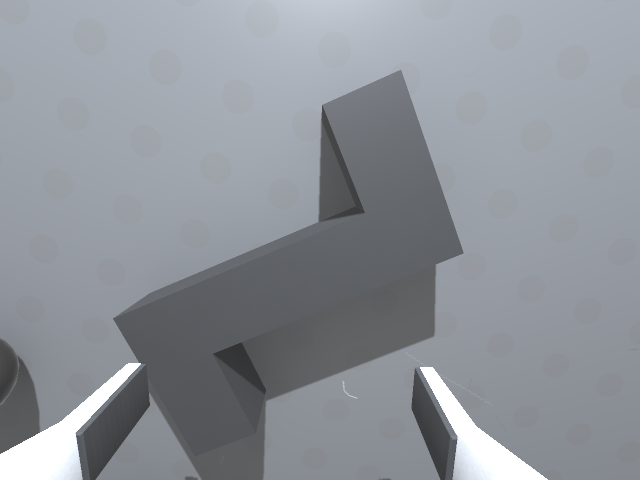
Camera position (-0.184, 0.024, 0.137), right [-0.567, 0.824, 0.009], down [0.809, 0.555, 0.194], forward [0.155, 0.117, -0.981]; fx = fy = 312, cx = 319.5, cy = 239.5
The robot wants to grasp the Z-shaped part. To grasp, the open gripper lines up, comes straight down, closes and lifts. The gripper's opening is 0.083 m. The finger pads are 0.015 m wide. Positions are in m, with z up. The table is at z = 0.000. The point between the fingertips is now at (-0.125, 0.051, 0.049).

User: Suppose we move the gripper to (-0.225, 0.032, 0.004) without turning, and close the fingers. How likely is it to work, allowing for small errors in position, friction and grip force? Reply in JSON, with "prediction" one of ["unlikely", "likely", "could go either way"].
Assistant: {"prediction": "could go either way"}

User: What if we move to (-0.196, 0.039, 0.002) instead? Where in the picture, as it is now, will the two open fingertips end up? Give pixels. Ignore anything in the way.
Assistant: (265, 172) and (461, 176)

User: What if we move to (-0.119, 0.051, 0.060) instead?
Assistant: (120, 421) and (412, 425)
